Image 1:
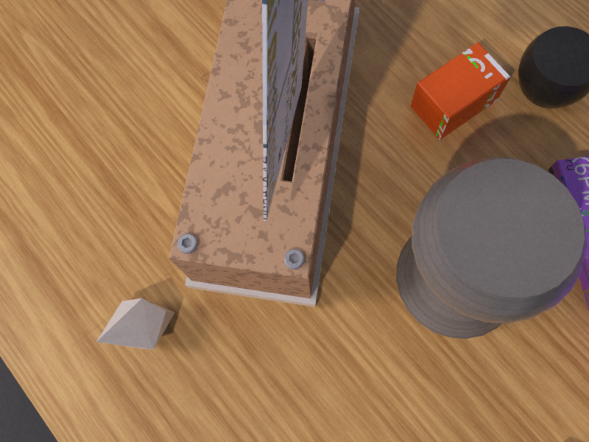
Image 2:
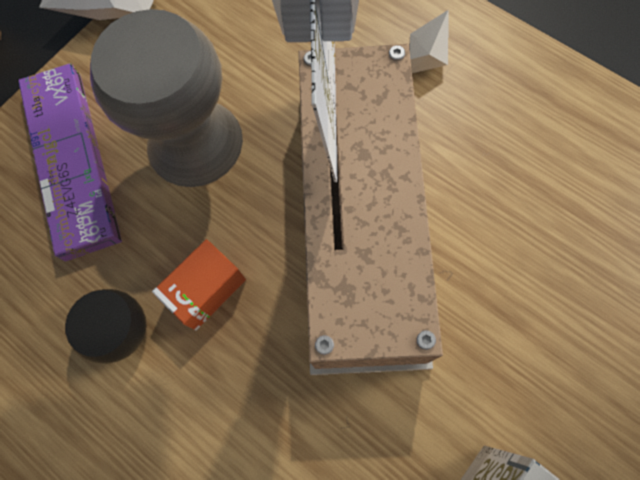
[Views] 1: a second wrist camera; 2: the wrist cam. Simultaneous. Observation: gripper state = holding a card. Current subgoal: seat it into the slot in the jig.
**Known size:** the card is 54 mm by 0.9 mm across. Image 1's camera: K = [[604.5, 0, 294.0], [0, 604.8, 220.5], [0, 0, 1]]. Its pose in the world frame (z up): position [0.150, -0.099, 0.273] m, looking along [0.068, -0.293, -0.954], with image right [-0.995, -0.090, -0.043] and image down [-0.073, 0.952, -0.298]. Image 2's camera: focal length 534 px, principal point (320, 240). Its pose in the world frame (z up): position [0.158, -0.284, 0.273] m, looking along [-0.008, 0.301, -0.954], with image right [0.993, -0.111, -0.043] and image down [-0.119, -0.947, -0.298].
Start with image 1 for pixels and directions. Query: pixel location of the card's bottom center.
(283, 149)
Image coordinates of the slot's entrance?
(300, 106)
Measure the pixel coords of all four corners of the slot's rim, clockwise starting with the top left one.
(307, 37), (316, 38), (291, 180), (282, 179)
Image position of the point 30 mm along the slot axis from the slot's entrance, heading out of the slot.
(296, 59)
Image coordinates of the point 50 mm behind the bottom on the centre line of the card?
(288, 32)
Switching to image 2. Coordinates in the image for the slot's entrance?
(334, 180)
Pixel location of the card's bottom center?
(334, 111)
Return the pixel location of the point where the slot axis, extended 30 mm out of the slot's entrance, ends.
(333, 143)
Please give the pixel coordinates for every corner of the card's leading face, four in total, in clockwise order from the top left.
(332, 46), (334, 46), (336, 178), (334, 178)
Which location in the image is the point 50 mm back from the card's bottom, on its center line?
(324, 54)
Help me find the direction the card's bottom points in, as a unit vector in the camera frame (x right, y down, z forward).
[0.08, 0.09, 0.99]
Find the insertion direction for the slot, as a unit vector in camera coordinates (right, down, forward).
[0.04, 0.30, 0.95]
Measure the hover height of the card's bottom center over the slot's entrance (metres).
0.0124 m
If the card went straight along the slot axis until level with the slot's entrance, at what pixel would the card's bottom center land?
(335, 127)
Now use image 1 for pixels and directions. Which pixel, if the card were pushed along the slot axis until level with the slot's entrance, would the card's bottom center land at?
(285, 164)
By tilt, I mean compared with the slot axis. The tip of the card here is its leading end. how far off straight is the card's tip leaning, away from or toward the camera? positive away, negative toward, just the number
-11°
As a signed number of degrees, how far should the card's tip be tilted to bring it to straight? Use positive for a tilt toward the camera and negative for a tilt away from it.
-11°
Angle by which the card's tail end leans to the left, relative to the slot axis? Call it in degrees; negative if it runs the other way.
-6
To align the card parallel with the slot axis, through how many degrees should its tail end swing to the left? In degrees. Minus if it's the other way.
6
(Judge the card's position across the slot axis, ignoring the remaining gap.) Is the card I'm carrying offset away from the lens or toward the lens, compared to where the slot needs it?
It's offset toward the lens.
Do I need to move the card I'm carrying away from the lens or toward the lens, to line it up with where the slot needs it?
I need to move it away from the lens.
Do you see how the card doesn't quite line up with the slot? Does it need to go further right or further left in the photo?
It needs to go further right.
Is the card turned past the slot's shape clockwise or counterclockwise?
clockwise
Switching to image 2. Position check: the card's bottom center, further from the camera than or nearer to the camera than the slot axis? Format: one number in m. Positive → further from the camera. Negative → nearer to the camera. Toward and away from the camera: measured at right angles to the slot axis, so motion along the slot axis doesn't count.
0.0227
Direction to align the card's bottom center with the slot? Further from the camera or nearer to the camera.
nearer
